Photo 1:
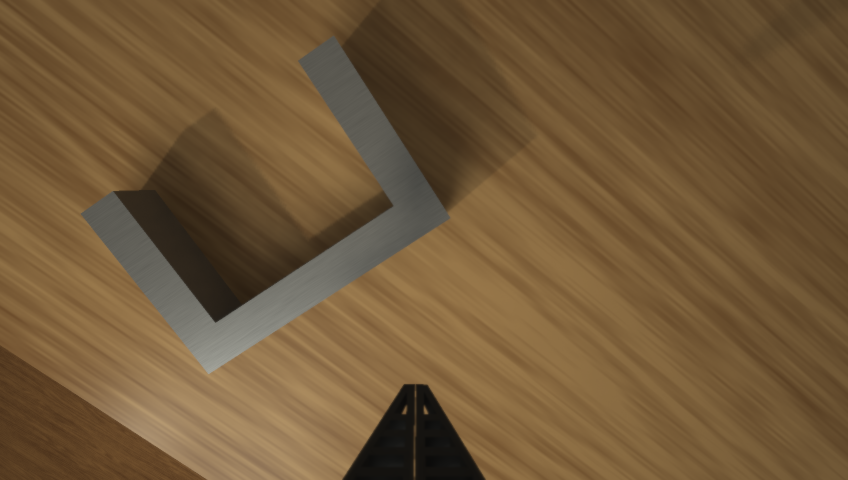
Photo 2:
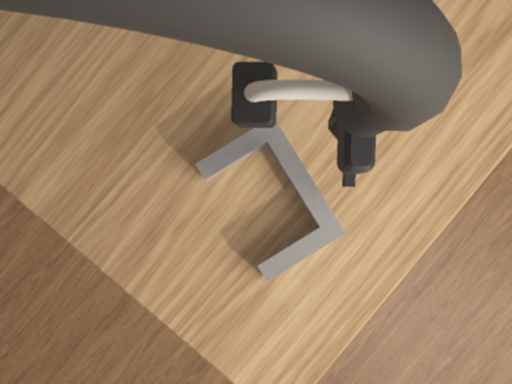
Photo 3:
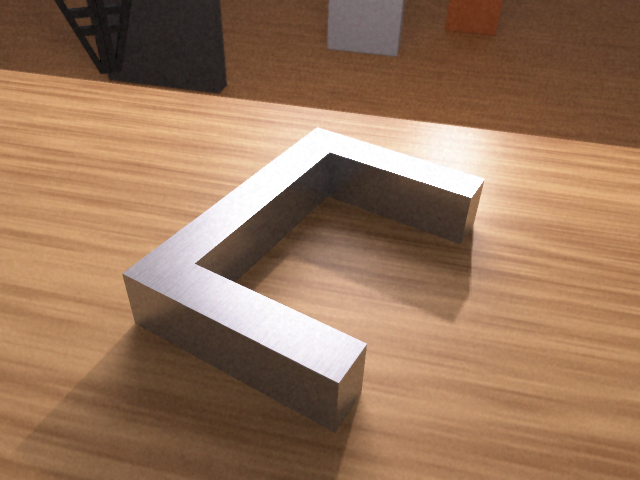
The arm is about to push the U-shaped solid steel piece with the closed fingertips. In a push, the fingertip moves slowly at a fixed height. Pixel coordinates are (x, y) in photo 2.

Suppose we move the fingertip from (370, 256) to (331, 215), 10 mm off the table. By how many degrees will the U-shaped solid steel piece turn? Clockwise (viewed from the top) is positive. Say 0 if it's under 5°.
0
